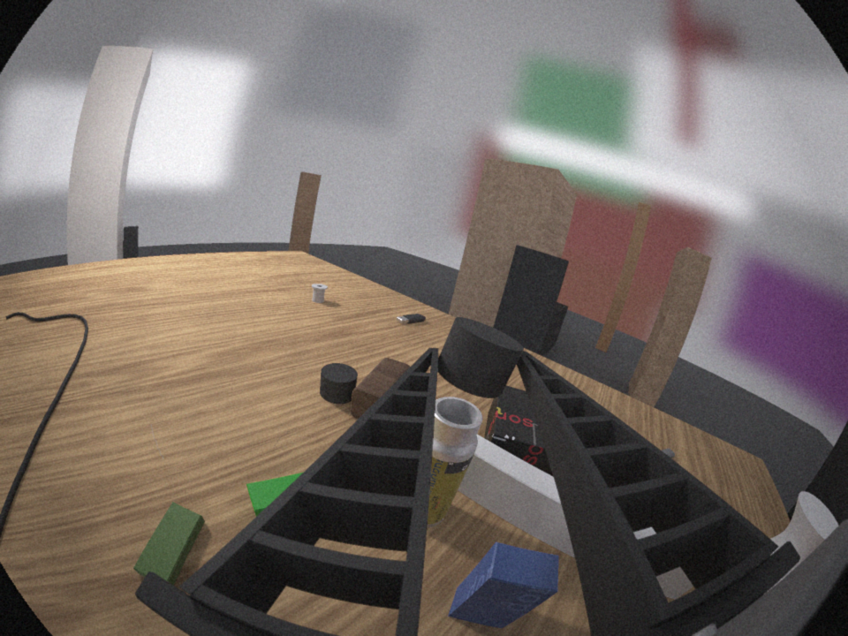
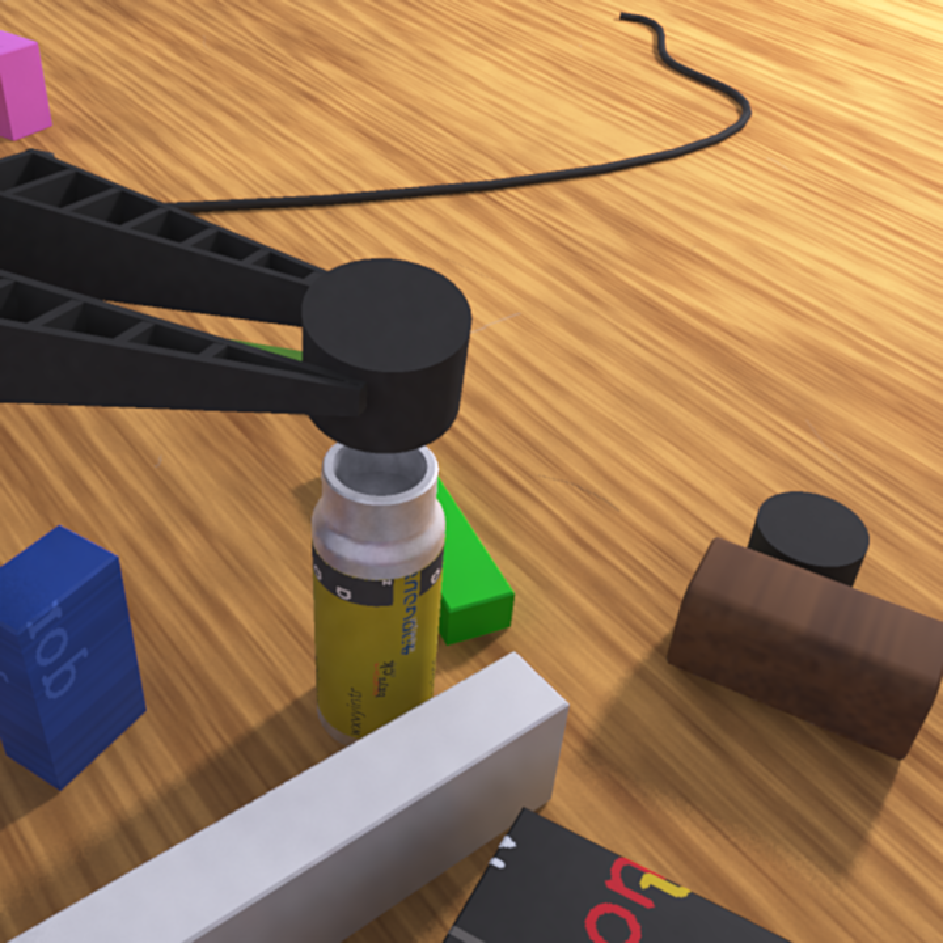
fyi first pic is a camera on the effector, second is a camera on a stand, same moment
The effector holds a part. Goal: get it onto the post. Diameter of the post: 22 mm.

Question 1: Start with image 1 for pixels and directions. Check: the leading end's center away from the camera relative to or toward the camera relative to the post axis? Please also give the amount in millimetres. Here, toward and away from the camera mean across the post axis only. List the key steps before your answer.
Image 1: leading end at (468, 378), post at (457, 411)
Image 2: leading end at (381, 396), post at (380, 465)
Let g be the gap along the axis, d the offset away from image 1's camera, and s the offset to the right in image 1
s ≈ 0.1 mm
In image 1 it looks 13.5 mm out along the axis: 0.83 g + 0.55 d = 13.5
In image 2 it looks 0.1 mm across the axis (right is positive): 0.85 d - 0.53 s = 0.1
Solving: g = 16.1 mm, d = 0.2 mm
Final answer: 0.2 mm away
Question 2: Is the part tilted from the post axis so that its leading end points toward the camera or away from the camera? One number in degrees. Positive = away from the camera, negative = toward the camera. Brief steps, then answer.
Leading end at (468, 378)
10 mm back along its center line: (479, 356)
If it were straight, that would be at (475, 356)
The difference has a component of 1.2 px away from the camera
At about 1.01 px/mm, that's 1.2 / 1.01 = 1.2 mm
Its upper end leans asin(1.2 / 10) = 7° that way, so its leading end points toward the camera
Final answer: -7
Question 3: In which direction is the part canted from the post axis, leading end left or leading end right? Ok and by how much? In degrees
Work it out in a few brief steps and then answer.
Leading end at (468, 378)
10 mm back along its center line: (479, 356)
If it were straight, that would be at (475, 356)
The difference has a component of 3.3 px right
At about 2.6 px/mm, that's 3.3 / 2.6 = 1.3 mm
Its upper end leans asin(1.3 / 10) = 7° that way, so its leading end points left
Final answer: 7 degrees left
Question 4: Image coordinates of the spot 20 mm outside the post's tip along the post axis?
(471, 370)
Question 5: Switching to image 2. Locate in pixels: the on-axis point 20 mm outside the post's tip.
(381, 378)
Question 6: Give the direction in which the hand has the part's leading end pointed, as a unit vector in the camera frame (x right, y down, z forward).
[-0.11, 0.65, 0.75]
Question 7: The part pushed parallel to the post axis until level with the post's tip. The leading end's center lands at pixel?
(380, 465)
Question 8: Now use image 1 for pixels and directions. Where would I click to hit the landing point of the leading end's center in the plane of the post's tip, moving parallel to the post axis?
(458, 411)
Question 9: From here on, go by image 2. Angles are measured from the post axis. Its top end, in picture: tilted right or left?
right
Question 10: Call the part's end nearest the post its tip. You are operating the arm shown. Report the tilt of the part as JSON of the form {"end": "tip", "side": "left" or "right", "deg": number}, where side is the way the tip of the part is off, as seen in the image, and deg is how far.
{"end": "tip", "side": "left", "deg": 2}
